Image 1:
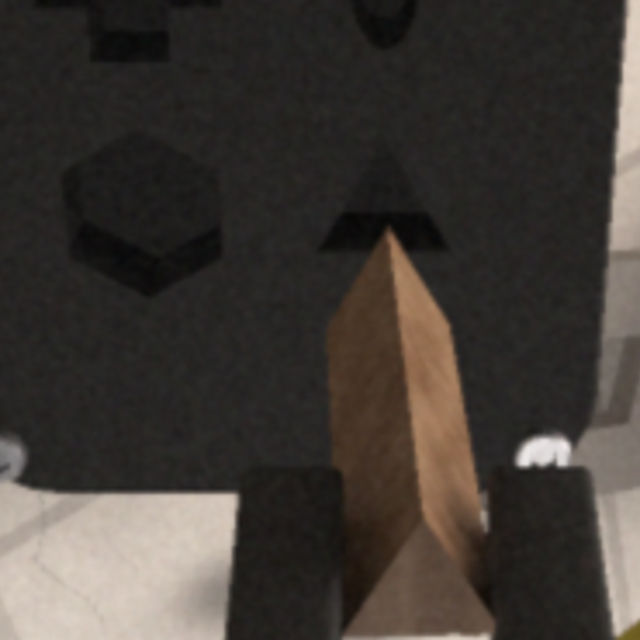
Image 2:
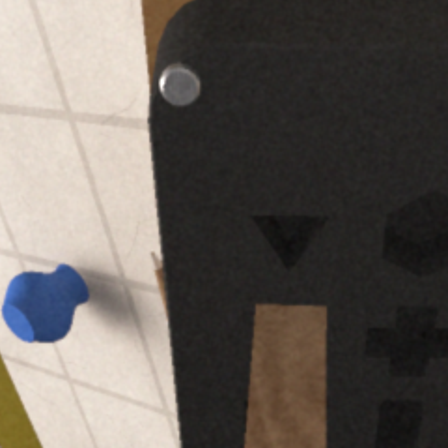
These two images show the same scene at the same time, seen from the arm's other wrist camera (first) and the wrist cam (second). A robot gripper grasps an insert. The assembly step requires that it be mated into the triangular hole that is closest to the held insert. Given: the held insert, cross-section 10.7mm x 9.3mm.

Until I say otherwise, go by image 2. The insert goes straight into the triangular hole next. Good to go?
No. Tilt the insert's tail end 2° right, pivoting on its tip. Move the insert 1.3 mm to the near side. Then push it straight in.
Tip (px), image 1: (387, 294)
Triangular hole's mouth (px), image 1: (384, 215)
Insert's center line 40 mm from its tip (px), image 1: (417, 554)
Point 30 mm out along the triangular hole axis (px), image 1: (387, 360)
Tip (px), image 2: (290, 321)
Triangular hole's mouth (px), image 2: (290, 235)
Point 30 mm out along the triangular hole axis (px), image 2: (292, 357)
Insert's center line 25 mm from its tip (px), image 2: (285, 440)
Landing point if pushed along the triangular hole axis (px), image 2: (289, 242)
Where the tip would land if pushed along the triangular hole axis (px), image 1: (385, 202)
